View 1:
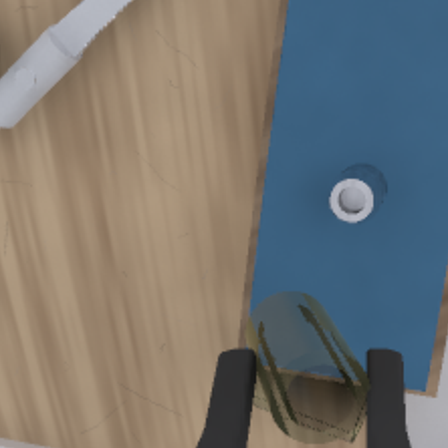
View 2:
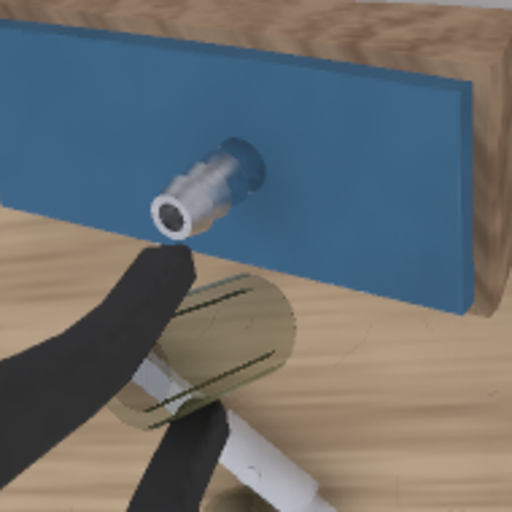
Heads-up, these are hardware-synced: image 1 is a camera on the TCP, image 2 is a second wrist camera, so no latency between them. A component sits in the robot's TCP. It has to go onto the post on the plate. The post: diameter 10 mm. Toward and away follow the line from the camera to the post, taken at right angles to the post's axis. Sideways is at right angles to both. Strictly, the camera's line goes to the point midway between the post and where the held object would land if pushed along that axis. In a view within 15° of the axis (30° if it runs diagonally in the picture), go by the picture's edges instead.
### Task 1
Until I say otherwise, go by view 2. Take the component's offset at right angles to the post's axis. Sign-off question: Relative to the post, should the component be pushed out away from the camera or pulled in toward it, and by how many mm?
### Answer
Out away from the camera, 12.0 mm
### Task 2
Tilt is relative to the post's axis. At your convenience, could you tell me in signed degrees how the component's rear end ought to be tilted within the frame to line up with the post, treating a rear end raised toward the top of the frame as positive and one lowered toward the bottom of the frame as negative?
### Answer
-13°
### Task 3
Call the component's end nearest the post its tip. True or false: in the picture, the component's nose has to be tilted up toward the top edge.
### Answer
True
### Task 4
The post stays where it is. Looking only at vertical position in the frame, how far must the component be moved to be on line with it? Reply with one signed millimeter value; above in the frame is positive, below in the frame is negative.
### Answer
+20.0 mm
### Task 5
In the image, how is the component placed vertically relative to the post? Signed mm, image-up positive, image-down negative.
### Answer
-20.0 mm
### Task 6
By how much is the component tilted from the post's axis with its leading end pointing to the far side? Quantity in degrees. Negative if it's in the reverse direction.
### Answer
15
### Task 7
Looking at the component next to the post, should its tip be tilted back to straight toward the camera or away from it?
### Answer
Its tip should be tilted back toward the camera.
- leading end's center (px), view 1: (288, 331)
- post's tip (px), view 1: (351, 200)
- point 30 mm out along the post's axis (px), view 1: (330, 226)
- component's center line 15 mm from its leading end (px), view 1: (304, 364)
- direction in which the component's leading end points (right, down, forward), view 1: [-0.25, -0.37, 0.89]
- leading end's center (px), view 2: (251, 325)
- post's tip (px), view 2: (171, 217)
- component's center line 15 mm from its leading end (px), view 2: (193, 348)
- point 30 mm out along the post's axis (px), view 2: (46, 315)
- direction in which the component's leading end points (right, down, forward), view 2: [0.30, -0.22, 0.93]
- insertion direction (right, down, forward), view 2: [0.37, -0.52, 0.77]
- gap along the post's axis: 12.2 mm
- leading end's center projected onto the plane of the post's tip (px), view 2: (295, 283)
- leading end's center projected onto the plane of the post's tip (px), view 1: (299, 313)
